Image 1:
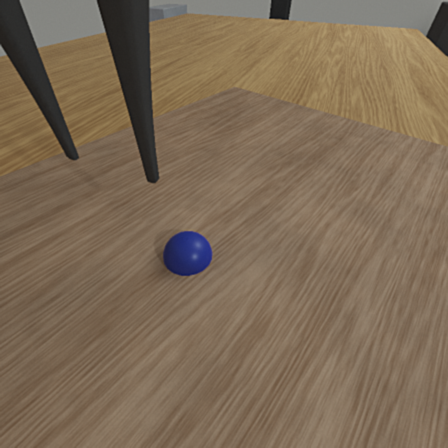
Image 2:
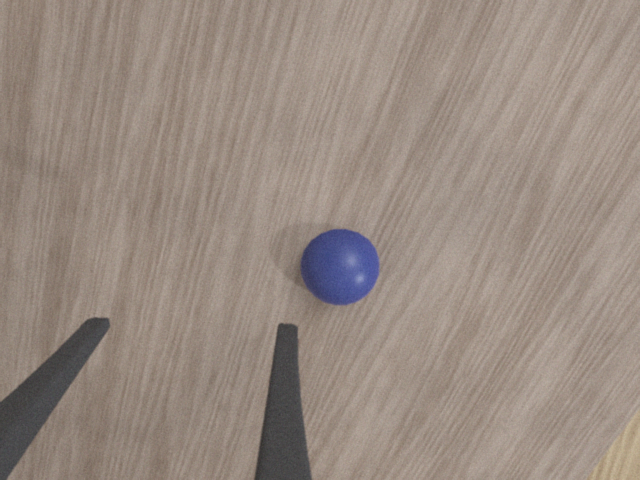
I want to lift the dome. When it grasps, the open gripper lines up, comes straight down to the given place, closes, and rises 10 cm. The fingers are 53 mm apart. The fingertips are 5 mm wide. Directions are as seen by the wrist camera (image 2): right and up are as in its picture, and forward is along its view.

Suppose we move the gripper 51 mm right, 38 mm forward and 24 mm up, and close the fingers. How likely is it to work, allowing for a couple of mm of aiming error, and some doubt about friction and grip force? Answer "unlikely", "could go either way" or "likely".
unlikely

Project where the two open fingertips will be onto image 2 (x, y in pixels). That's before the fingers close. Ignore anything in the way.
[280, 244] and [413, 249]

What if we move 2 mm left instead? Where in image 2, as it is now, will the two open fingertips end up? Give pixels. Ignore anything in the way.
[102, 322] and [270, 328]

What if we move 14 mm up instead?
[109, 277] and [277, 283]

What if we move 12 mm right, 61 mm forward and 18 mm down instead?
[196, 339] and [316, 343]

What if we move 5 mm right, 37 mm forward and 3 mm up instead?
[164, 298] and [299, 302]

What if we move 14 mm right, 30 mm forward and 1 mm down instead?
[182, 312] and [322, 317]

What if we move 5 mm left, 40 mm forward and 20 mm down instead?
[142, 355] and [275, 359]

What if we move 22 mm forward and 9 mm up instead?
[136, 288] and [283, 293]
